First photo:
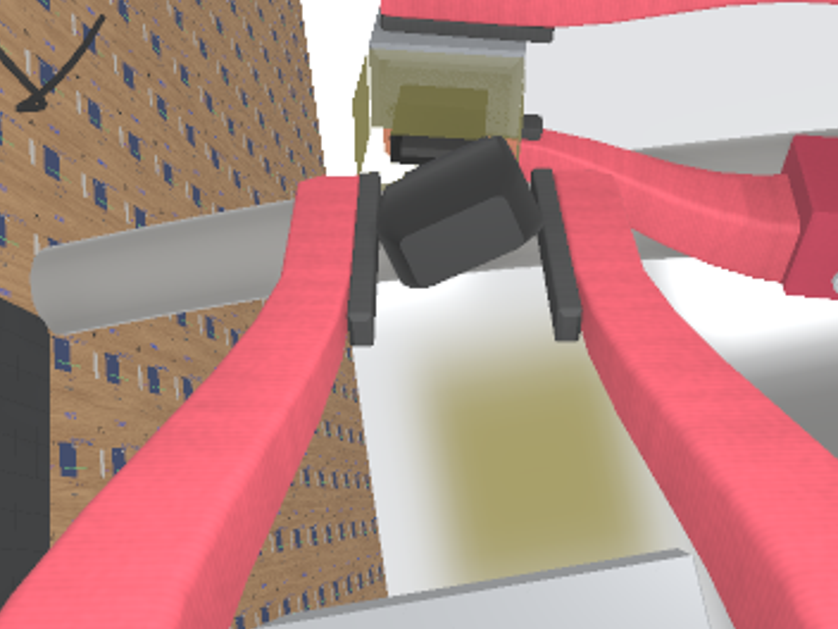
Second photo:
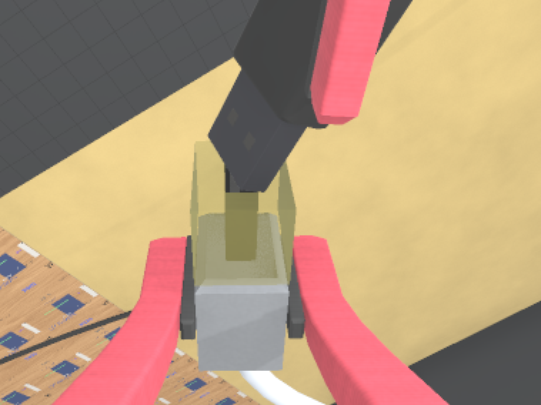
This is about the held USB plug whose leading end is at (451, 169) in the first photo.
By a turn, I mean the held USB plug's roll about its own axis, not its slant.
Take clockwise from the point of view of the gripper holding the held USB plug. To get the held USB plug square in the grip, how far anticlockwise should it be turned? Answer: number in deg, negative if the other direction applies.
-24

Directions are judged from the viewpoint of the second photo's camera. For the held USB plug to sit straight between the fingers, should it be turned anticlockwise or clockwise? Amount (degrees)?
Clockwise, 24°

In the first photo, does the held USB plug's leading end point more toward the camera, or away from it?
Away

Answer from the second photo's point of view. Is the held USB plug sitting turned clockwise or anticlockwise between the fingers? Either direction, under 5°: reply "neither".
Anticlockwise
